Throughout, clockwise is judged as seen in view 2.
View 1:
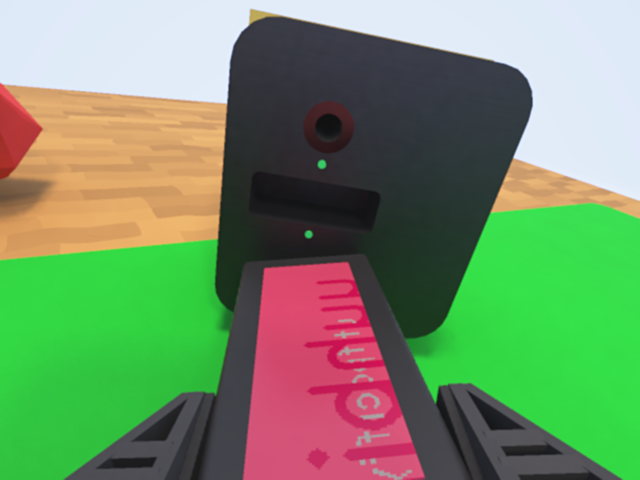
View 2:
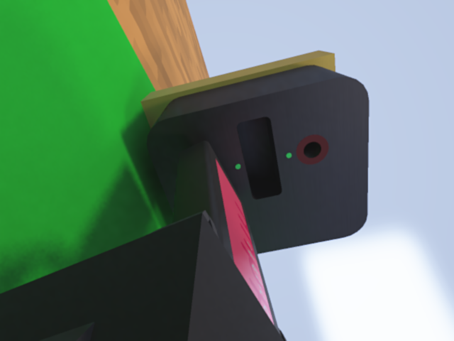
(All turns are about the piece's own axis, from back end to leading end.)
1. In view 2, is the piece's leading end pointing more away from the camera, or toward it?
away
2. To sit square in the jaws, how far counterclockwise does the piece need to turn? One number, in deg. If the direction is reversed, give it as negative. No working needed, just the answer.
-0.2
